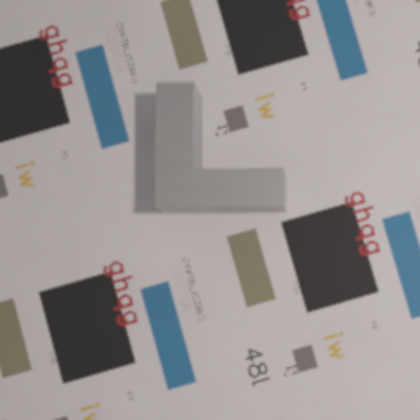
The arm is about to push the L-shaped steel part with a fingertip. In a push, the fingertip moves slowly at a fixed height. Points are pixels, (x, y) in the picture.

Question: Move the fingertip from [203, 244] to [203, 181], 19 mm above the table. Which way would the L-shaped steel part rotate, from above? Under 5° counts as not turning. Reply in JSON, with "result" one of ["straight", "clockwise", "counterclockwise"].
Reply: {"result": "straight"}
